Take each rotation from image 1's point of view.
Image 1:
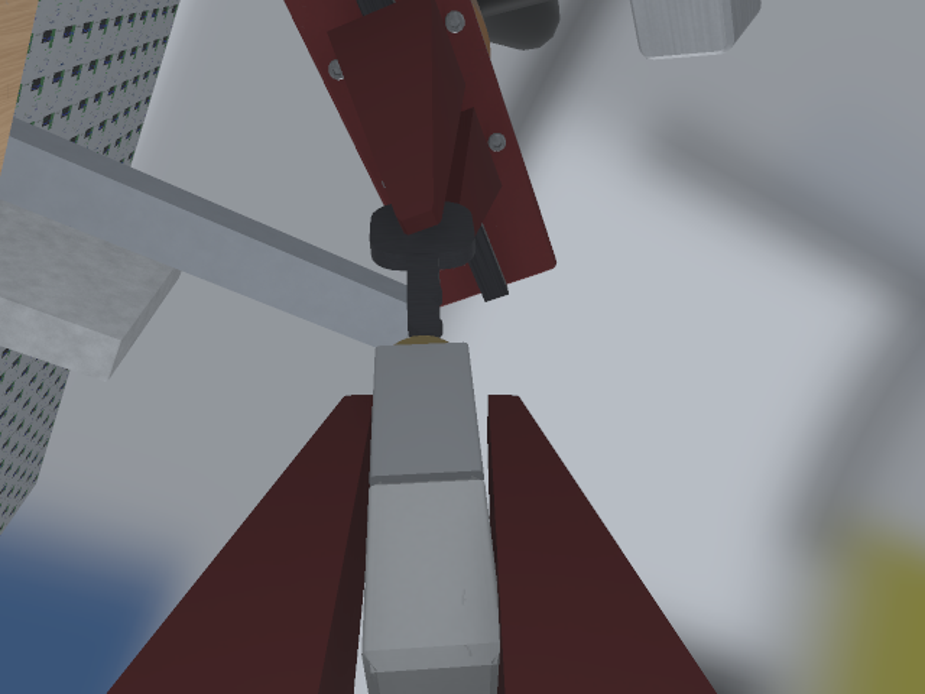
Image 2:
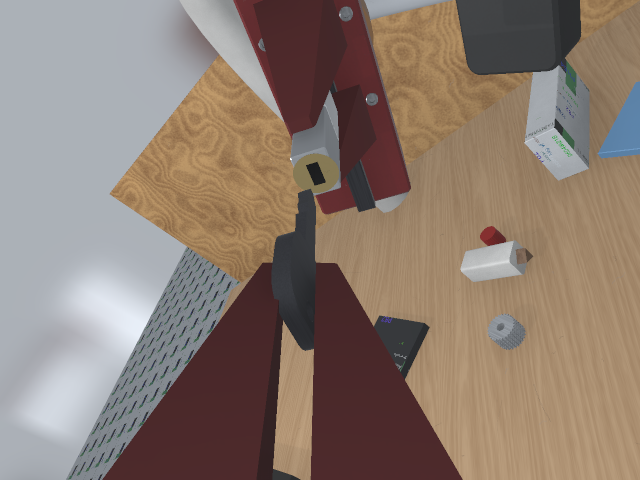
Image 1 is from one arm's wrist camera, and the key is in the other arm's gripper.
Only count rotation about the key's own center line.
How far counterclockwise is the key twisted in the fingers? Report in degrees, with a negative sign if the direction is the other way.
-20
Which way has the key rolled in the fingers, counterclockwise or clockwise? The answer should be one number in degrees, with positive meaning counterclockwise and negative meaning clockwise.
-20
